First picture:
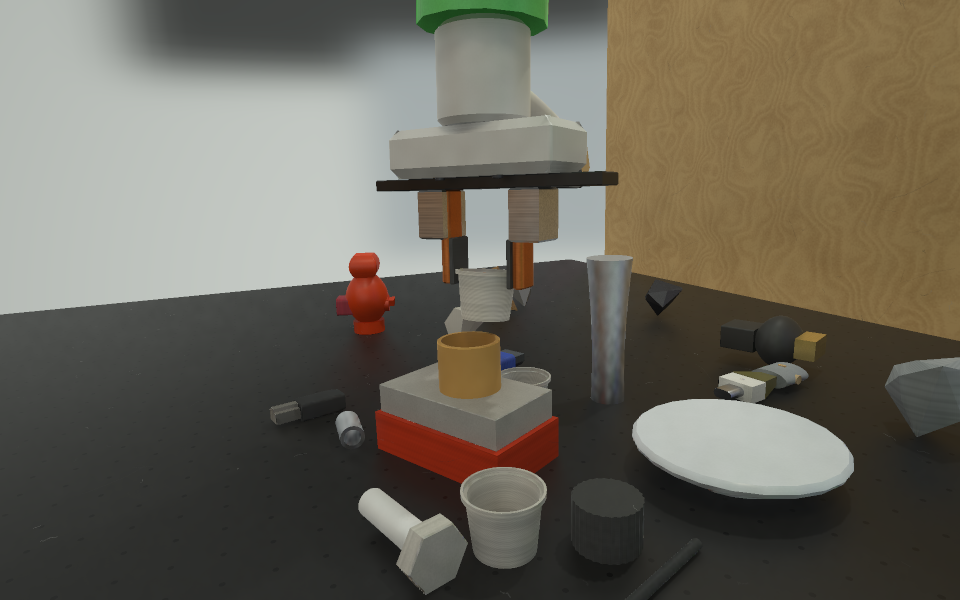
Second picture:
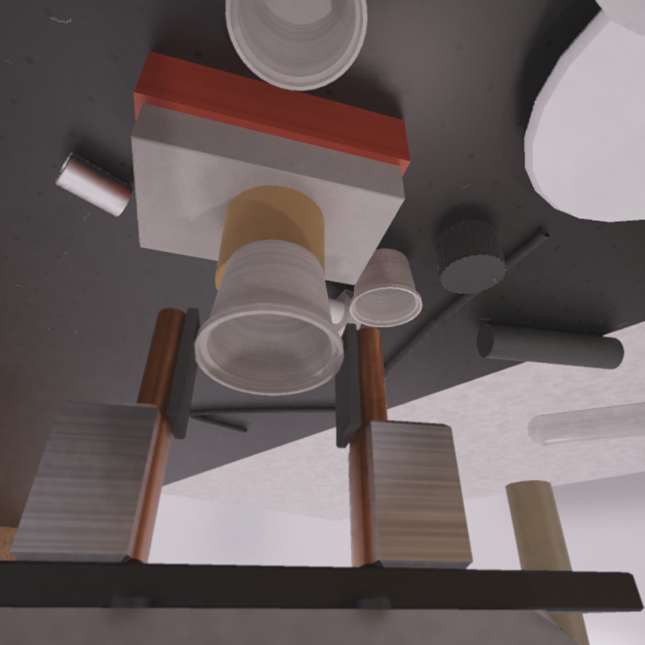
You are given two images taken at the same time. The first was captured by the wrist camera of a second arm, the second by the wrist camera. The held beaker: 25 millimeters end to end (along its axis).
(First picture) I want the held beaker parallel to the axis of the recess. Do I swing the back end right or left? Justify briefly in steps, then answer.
Leading end at (485, 318)
20 mm back along its center line: (486, 280)
If it were straight, that would be at (484, 280)
The difference has a component of 2.7 px right
At about 1.92 px/mm, that's 2.7 / 1.92 = 1.4 mm
Its back end leans asin(1.4 / 20) = 4° that way, so its leading end points left
=> left

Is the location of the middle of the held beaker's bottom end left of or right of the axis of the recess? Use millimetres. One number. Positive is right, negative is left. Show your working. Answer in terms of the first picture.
Leading end at (485, 318), recess at (468, 339)
Gap along the axis ≈ 7.6 mm
Pushed straight in, it lands at (485, 332)
Its miss has a component of 17.7 px right
Scale that way ≈ 1.93 px/mm
Offset = 17.7 / 1.93 = 9.2 mm
=> 9.2

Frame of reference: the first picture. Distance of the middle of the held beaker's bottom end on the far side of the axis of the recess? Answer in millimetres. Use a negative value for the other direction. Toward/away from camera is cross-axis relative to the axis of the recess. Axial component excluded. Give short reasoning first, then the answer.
The first picture: leading end at (485, 318), recess at (468, 339)
The second picture: leading end at (274, 277), recess at (270, 288)
Let g be the gap along the axis, d the offset away from the first picture's camera, and s the offset to the right in the first picture
s ≈ 9.2 mm
In the first picture it looks 10.6 mm out along the axis: 0.96 g + 0.27 d = 10.6
In the second picture it looks -2.9 mm out along the axis: 0.81 g - 0.49 d - 0.32 s = -2.9
Solving: g = 7.6 mm, d = 12.4 mm
=> 12.4

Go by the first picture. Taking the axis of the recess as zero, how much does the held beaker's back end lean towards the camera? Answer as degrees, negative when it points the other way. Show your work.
If it were straight, the held beaker would be seen about 76° from end-on
It's seen about 82° from end-on
Its back end leans 82 - 76 = 6° farther from the camera, so its leading end points closer to the camera
=> -6
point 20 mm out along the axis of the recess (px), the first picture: (466, 300)
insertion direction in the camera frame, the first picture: [0.03, 0.98, 0.21]
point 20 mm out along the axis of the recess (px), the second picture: (265, 347)
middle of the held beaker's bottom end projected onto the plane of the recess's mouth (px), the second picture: (276, 254)

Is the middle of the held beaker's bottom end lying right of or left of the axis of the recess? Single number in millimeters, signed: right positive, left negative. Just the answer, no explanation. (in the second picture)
1.0

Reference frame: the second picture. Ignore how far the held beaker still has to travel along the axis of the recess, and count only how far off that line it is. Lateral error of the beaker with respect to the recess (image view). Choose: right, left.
Right
